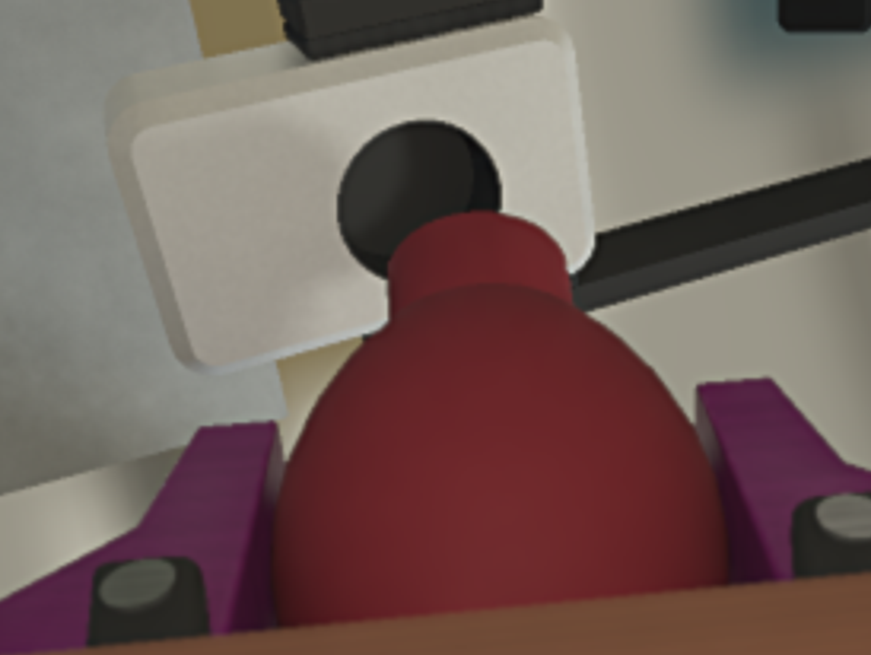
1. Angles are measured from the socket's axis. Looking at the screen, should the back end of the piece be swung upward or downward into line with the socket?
upward

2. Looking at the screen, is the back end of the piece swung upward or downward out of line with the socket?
downward

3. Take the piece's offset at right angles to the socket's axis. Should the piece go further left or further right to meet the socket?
left

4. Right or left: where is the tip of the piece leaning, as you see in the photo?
right

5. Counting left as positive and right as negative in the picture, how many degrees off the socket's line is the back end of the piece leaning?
13°

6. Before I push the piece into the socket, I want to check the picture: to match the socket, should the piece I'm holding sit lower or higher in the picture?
higher

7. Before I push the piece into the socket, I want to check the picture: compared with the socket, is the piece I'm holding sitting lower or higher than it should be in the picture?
lower

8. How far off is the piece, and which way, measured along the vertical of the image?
2.3 mm toward the bottom
